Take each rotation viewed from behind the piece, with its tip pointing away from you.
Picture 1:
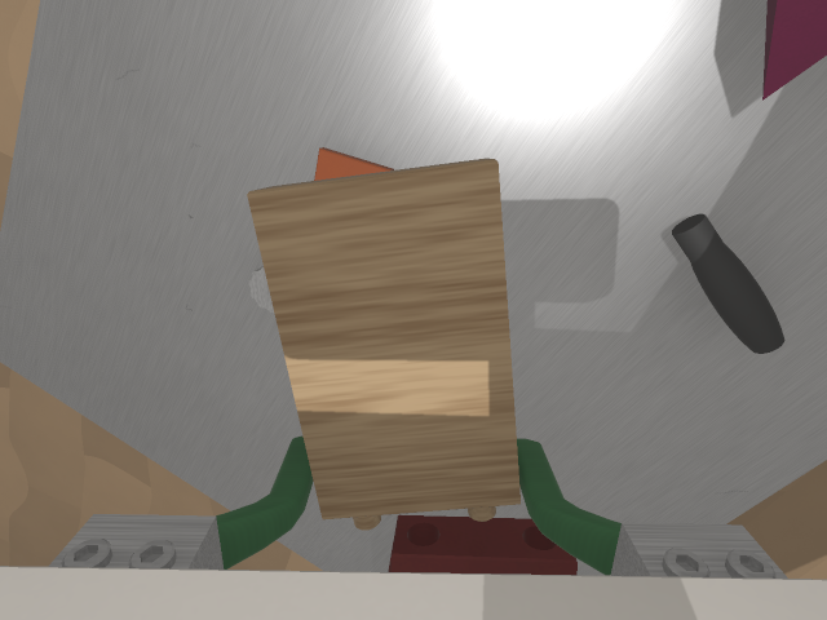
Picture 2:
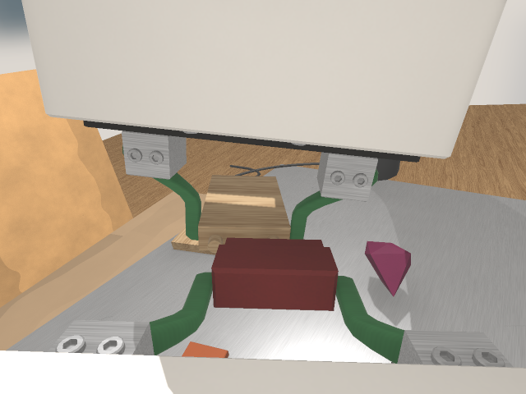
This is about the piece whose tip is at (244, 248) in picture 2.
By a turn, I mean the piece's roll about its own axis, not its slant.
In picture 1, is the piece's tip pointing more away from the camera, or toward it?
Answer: away
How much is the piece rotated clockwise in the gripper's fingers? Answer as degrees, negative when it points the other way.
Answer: 2
